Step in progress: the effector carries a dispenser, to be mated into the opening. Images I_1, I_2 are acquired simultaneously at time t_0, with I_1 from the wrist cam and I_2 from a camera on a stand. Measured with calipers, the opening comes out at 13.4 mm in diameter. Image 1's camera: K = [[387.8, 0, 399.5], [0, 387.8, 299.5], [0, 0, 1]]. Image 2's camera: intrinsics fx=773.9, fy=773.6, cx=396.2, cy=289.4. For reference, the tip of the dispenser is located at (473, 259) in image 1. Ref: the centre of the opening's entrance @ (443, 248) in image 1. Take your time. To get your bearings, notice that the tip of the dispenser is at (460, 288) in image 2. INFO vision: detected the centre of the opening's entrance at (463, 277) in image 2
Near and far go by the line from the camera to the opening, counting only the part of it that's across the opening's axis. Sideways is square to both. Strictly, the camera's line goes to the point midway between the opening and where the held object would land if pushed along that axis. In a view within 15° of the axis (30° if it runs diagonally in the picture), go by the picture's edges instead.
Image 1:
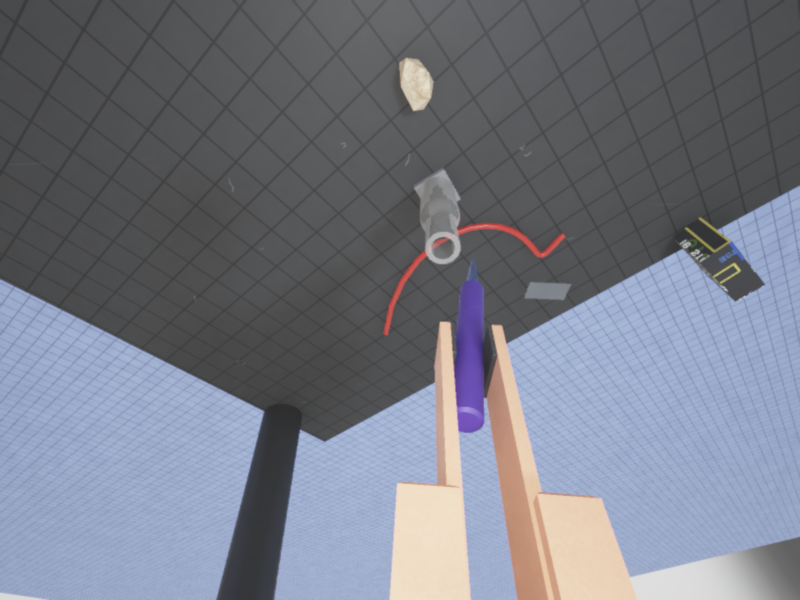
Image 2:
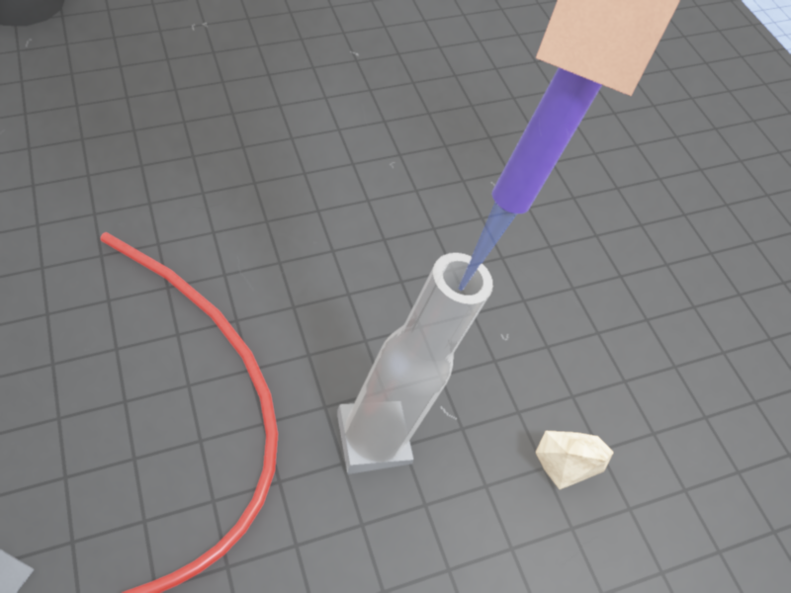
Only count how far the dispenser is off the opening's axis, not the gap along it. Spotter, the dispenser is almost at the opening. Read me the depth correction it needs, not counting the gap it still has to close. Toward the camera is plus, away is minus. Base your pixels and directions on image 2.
-15.4 mm
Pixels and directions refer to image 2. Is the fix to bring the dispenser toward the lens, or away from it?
Away from the lens, 15.4 mm.
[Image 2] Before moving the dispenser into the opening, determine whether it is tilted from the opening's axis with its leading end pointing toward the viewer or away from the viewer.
toward
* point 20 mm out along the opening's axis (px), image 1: (444, 263)
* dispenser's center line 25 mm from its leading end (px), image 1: (472, 280)
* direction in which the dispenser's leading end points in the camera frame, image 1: [0.18, -0.50, 0.85]
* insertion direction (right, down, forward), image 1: [0.05, -0.51, 0.86]
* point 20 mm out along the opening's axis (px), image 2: (486, 237)
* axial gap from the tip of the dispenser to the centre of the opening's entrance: 12.3 mm
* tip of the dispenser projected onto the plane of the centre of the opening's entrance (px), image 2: (446, 312)
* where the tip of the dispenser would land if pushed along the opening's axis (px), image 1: (470, 249)
